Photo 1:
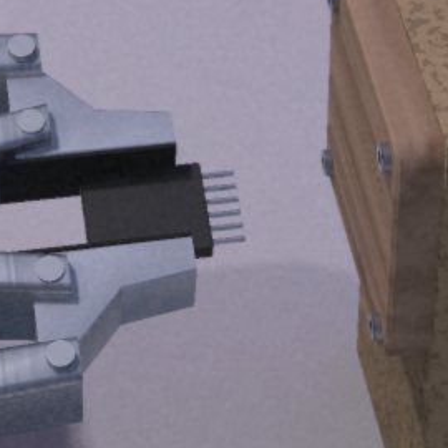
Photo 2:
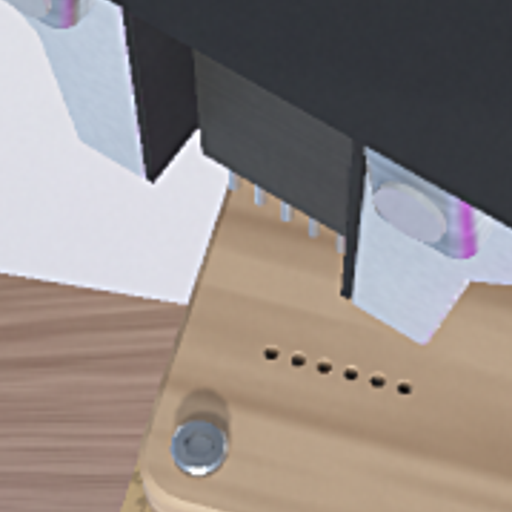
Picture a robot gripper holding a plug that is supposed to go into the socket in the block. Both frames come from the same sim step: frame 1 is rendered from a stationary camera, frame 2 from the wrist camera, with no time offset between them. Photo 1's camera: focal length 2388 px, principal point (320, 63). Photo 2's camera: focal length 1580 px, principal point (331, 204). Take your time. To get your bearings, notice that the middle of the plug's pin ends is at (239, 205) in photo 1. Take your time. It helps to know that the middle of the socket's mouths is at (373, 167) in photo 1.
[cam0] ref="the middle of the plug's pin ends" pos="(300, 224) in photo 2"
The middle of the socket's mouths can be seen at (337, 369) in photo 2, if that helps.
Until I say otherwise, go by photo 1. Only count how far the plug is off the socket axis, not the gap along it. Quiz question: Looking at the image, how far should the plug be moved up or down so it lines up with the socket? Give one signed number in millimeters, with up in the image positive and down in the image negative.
+3.9 mm
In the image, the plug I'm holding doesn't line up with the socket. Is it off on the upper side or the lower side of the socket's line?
lower
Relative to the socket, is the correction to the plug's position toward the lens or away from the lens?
Away from the lens
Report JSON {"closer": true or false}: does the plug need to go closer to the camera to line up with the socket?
{"closer": false}
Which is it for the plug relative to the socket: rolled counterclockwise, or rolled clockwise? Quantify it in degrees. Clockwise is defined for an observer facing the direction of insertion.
18 degrees clockwise
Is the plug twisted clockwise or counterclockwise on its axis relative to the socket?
Clockwise
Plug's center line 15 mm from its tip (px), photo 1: (149, 215)
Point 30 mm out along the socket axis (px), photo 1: (198, 186)
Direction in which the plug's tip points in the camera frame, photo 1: [0.98, -0.10, 0.16]
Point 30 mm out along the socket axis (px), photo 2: (351, 214)
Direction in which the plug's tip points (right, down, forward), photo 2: [-0.03, 0.48, 0.88]
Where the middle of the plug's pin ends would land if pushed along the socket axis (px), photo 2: (297, 344)
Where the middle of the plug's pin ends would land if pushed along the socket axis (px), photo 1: (378, 190)
